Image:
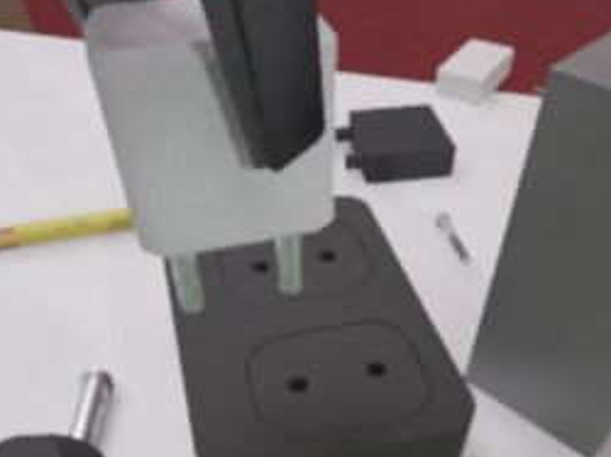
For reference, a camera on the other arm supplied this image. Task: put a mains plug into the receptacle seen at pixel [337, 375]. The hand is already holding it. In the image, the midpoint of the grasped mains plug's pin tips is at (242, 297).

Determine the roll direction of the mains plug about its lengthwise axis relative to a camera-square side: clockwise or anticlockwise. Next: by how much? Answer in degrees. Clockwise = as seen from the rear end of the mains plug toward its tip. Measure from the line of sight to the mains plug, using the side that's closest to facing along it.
7 deg anticlockwise

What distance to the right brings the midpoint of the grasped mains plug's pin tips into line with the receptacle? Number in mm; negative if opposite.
+18.9

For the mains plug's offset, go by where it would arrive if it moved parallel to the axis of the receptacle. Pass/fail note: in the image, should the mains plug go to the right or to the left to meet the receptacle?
To the right

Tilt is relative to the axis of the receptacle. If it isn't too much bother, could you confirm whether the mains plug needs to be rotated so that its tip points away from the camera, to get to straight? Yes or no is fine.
Yes

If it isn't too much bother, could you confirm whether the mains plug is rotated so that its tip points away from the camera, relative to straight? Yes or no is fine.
No

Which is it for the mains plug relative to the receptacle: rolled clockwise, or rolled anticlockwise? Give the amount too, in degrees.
2 deg anticlockwise

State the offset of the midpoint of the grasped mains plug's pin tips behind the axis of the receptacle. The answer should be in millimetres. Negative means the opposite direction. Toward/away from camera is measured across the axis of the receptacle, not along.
-3.3

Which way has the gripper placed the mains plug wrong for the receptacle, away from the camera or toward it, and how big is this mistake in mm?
Toward the camera, 3.3 mm.

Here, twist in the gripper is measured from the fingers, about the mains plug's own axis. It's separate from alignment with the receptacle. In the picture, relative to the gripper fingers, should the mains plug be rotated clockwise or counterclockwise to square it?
It should be rotated counterclockwise.

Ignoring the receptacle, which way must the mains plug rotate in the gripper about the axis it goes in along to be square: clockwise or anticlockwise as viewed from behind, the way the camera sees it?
anticlockwise
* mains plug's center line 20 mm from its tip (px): (230, 200)
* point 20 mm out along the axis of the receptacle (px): (339, 310)
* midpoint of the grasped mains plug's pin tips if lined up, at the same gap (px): (339, 281)
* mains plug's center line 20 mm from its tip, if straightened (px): (229, 202)
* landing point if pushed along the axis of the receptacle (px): (255, 390)
